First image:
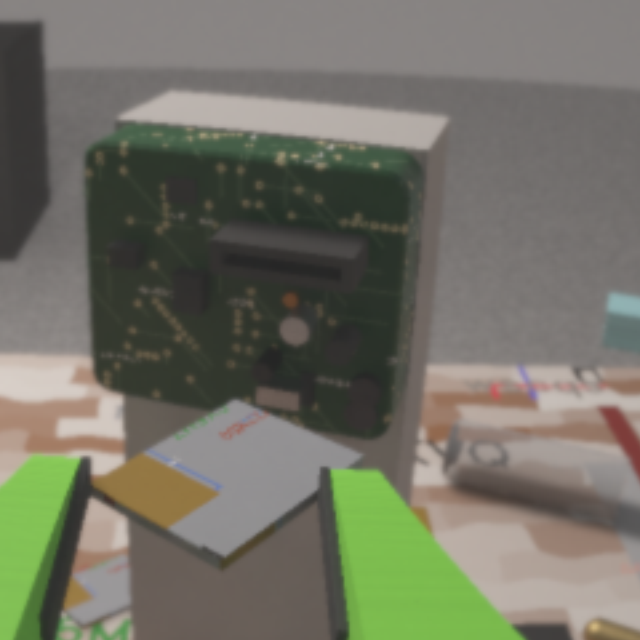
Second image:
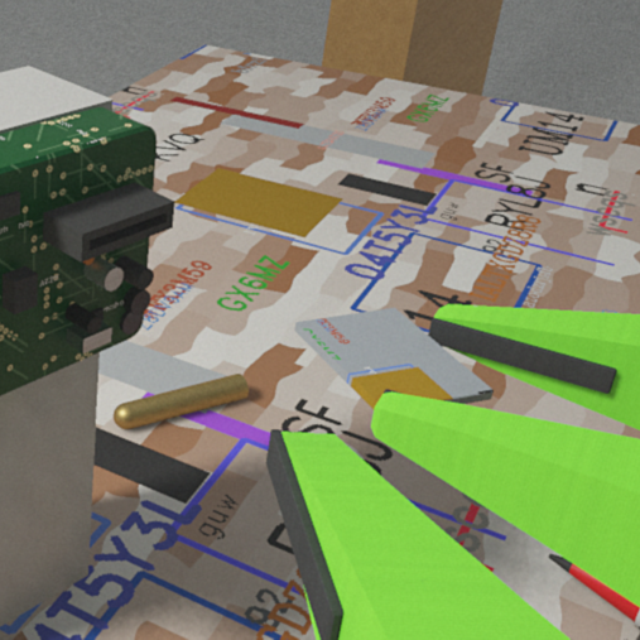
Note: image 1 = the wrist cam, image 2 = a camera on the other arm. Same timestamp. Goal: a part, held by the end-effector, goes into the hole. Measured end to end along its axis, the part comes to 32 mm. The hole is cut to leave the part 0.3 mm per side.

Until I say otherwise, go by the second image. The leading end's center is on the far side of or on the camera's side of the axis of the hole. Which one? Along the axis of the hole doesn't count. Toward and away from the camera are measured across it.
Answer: far side
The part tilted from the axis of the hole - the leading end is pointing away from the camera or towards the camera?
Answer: away
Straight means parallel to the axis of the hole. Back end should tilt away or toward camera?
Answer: away
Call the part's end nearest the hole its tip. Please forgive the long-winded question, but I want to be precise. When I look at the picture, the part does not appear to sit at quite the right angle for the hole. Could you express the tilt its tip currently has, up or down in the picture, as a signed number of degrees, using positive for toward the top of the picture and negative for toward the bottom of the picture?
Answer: +12°
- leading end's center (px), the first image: [297, 431]
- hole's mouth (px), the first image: [279, 266]
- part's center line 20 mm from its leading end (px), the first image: [211, 488]
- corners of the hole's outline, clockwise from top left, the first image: [220, 251], [341, 268], [341, 281], [220, 264]
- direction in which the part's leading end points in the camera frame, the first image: [0.66, -0.31, 0.68]
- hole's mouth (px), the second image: [129, 230]
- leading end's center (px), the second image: [344, 318]
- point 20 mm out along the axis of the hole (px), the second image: [191, 263]
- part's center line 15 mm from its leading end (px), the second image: [386, 356]
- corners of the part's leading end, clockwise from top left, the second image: [295, 321], [394, 307], [392, 315], [293, 330]
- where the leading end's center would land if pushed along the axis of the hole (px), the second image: [180, 236]
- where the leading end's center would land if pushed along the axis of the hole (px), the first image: [366, 311]
